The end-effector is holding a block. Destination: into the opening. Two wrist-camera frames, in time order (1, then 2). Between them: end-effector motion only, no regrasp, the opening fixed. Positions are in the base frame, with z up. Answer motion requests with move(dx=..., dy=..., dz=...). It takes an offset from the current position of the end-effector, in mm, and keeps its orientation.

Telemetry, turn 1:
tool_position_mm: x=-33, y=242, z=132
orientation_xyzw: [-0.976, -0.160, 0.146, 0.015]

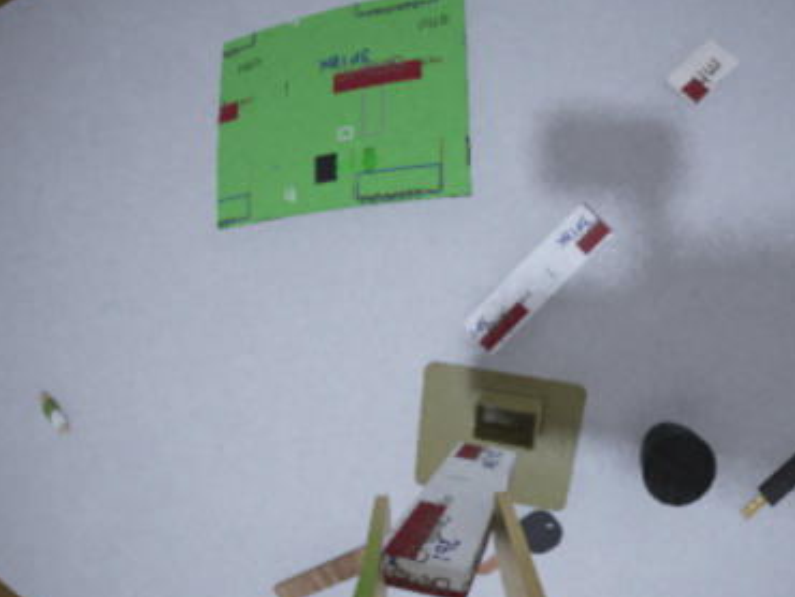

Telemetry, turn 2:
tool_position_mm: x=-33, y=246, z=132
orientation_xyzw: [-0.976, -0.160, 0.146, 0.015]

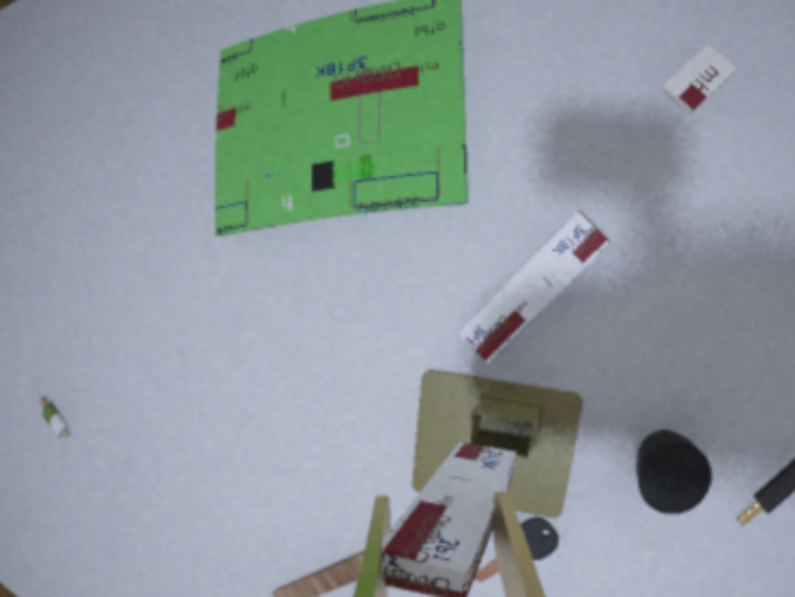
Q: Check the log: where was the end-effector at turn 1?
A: x=-33, y=242, z=132
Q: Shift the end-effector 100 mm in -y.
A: move(dx=0, dy=-100, dz=0)
